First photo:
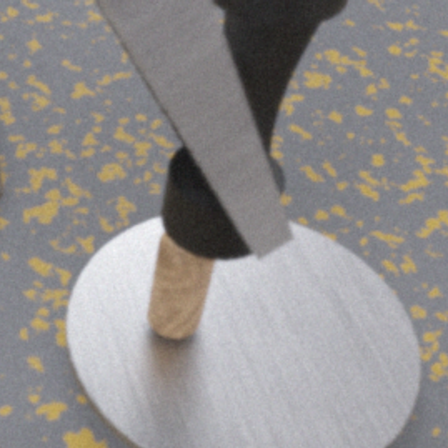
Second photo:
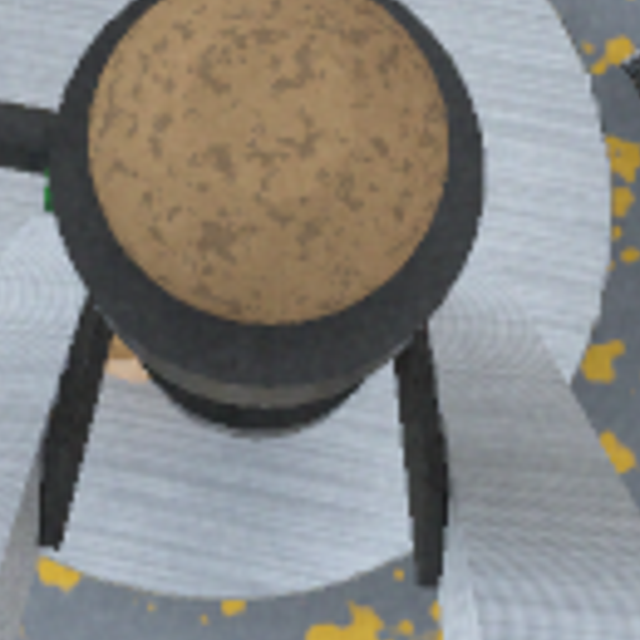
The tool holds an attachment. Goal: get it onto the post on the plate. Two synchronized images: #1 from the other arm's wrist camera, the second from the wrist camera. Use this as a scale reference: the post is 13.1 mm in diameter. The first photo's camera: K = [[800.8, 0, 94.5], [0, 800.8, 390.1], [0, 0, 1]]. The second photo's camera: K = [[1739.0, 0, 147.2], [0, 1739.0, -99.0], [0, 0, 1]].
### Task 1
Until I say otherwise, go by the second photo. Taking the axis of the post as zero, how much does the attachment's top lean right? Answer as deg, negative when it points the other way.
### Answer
0

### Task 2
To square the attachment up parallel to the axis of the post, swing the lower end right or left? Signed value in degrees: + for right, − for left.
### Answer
0

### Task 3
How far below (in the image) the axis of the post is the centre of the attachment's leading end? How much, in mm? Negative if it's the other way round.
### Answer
4
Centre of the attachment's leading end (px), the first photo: (215, 222)
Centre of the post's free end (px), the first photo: (190, 238)
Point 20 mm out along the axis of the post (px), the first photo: (205, 162)
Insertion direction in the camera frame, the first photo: [-0.06, 0.59, 0.81]
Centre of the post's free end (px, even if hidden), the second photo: (121, 283)
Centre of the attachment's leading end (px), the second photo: (255, 307)
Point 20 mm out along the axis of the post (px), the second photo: (106, 249)
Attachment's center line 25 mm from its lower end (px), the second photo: (258, 261)
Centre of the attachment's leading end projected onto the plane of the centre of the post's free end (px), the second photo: (254, 329)
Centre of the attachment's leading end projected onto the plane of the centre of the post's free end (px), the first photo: (201, 282)
